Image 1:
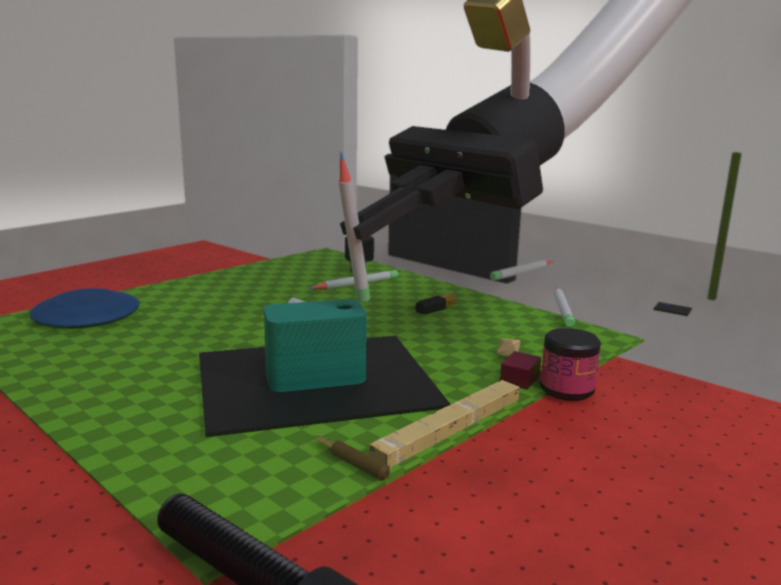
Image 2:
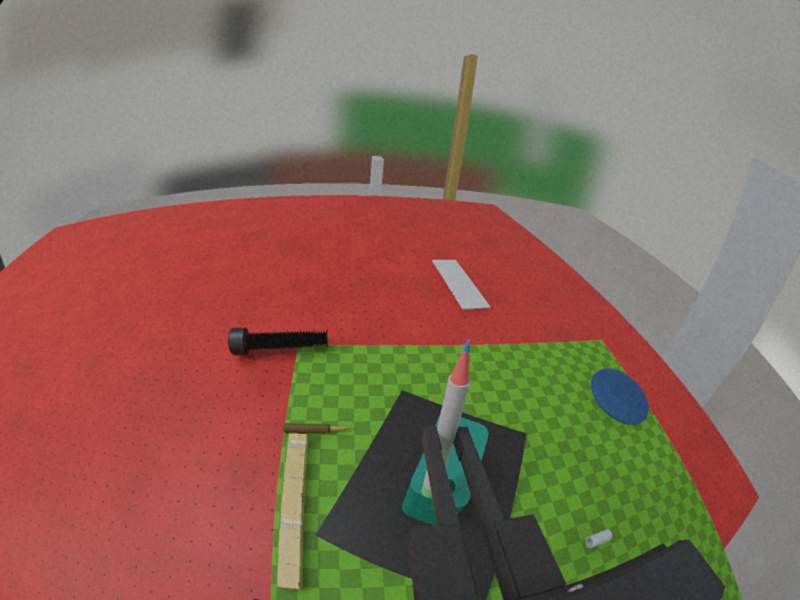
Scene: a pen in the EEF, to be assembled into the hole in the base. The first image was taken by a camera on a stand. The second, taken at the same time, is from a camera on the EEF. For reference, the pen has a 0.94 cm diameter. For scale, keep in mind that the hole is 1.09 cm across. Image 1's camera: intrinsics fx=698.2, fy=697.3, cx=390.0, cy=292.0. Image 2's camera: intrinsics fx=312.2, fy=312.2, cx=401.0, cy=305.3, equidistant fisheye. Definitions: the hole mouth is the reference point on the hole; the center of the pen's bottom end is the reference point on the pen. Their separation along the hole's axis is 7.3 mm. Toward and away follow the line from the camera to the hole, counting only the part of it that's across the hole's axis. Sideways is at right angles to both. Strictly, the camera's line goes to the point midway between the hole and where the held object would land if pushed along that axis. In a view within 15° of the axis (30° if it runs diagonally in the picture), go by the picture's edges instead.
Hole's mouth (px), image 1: (344, 306)
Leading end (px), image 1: (363, 300)
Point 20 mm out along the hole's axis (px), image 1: (344, 280)
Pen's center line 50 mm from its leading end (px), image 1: (353, 235)
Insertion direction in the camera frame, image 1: [-0.02, 0.95, 0.31]
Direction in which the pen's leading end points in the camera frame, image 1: [0.12, 0.90, 0.43]
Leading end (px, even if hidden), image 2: (429, 492)
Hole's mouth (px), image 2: (447, 485)
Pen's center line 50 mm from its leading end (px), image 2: (444, 440)
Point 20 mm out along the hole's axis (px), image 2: (455, 473)
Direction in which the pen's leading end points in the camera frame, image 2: [-0.09, 0.91, 0.41]
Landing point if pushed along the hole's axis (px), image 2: (427, 496)
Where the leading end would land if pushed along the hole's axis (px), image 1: (363, 309)
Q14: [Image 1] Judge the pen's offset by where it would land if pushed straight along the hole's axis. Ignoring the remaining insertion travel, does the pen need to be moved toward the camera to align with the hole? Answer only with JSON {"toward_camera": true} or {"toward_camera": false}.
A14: {"toward_camera": false}
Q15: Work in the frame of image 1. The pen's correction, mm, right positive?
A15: -14.2 mm
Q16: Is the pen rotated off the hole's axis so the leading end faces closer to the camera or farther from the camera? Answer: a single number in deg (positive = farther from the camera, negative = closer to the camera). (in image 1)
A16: 7
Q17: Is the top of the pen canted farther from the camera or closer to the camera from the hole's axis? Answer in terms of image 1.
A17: Closer
